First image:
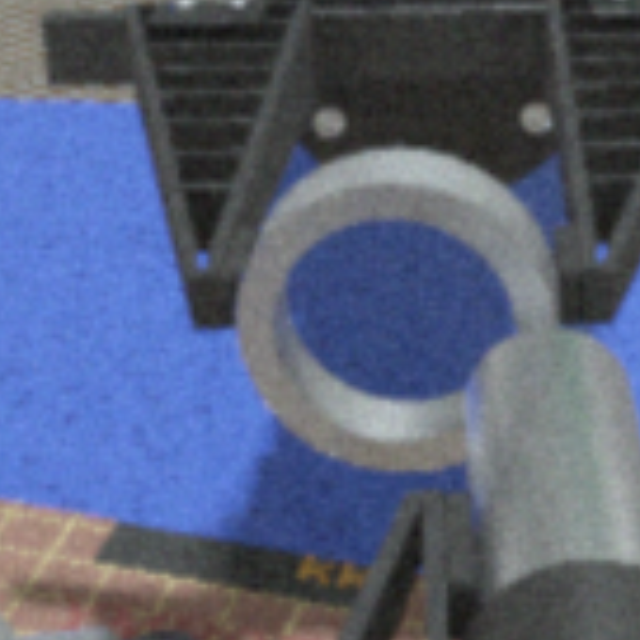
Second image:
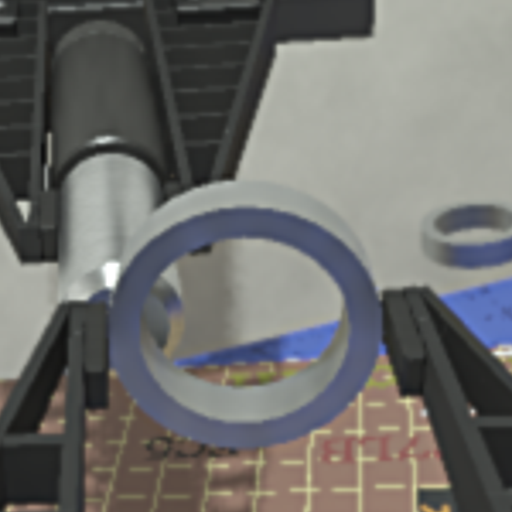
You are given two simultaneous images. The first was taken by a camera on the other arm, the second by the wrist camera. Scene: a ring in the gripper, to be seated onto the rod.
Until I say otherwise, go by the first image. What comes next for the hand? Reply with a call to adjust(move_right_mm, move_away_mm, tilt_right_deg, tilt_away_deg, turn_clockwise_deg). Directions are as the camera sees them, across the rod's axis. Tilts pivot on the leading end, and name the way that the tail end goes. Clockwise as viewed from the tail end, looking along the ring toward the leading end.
adjust(14.5, 5.8, -6, 0, 0)
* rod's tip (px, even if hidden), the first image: (547, 395)
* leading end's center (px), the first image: (394, 333)
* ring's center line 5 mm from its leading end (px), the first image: (399, 312)
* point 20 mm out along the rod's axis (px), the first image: (534, 308)
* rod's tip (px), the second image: (121, 328)
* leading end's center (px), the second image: (242, 301)
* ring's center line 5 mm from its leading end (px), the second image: (243, 320)
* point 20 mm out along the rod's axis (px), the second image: (128, 410)
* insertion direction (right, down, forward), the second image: [-0.01, -0.46, 0.89]
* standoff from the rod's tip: 0.0044 m
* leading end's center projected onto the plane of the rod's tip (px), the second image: (238, 285)
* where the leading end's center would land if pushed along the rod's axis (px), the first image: (394, 353)
